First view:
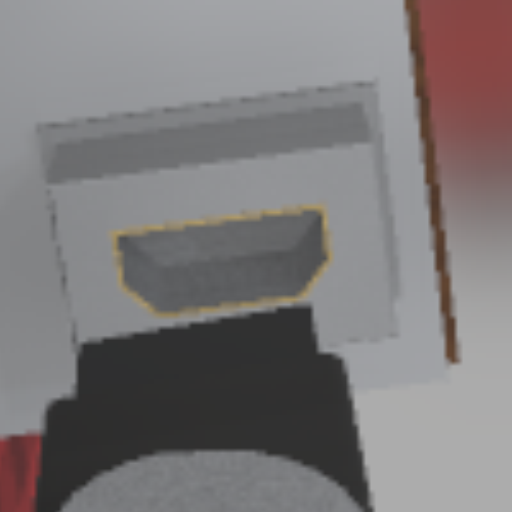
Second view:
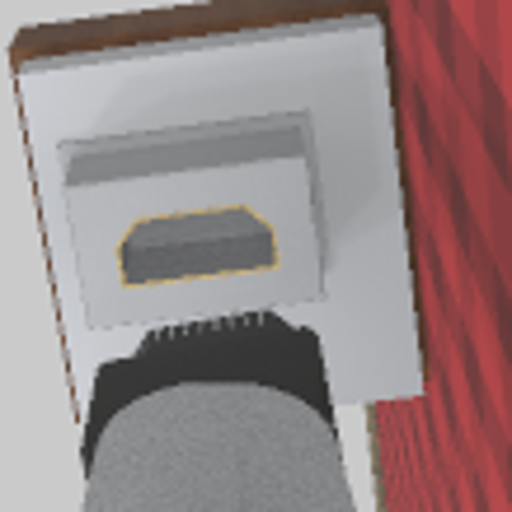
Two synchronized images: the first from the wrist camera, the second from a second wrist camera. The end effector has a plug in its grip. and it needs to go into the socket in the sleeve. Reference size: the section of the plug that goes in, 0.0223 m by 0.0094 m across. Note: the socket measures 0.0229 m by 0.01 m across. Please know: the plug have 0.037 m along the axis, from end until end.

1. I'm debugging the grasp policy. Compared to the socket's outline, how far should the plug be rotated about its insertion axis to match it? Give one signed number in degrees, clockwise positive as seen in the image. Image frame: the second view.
3°
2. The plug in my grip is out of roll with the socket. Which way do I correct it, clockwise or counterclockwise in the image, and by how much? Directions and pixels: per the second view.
Clockwise, by 3°.
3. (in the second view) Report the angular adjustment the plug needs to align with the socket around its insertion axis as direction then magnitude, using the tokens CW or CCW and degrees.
CW 3
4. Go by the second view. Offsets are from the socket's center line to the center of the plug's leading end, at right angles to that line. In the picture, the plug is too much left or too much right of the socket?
Too much right
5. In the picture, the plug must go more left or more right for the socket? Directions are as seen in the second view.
More left
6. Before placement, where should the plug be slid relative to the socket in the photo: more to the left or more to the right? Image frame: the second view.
It should be slid more to the left.
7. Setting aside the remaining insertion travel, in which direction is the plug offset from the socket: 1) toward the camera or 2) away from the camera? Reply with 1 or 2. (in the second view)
2
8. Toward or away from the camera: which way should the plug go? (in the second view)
Toward the camera
